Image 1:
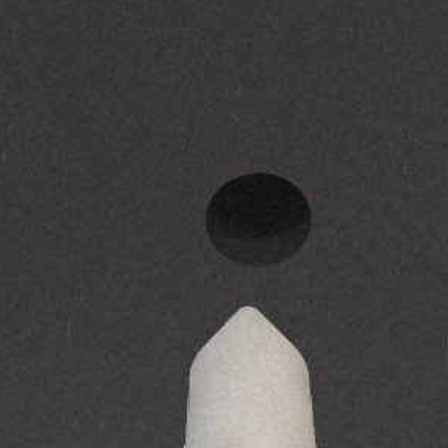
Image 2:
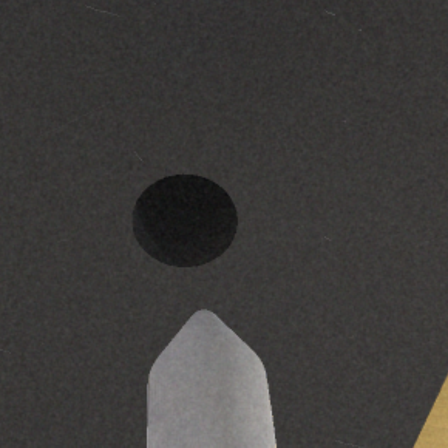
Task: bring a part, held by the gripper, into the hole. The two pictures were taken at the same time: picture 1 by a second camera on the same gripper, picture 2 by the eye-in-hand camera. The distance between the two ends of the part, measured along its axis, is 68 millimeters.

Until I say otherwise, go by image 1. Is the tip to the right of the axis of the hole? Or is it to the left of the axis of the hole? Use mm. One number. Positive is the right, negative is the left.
-2.2
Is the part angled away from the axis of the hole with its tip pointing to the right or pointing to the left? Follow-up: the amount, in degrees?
right, 1 degree
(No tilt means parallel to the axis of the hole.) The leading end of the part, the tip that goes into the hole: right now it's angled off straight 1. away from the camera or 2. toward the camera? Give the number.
1
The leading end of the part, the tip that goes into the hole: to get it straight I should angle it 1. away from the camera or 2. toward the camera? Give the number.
2
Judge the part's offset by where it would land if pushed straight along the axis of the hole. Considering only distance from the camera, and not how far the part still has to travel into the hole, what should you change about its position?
Move it farther from the camera
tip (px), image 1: [248, 318]
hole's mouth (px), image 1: [258, 220]
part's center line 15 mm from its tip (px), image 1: [249, 404]
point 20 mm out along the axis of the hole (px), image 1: [266, 308]
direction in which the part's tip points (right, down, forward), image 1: [0.03, -0.29, 0.96]
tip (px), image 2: [203, 321]
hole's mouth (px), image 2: [184, 221]
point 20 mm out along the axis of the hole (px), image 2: [182, 309]
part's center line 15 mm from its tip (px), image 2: [209, 408]
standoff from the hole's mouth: 24.8 mm
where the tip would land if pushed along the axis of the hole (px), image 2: [203, 210]
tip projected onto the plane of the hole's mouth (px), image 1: [241, 207]
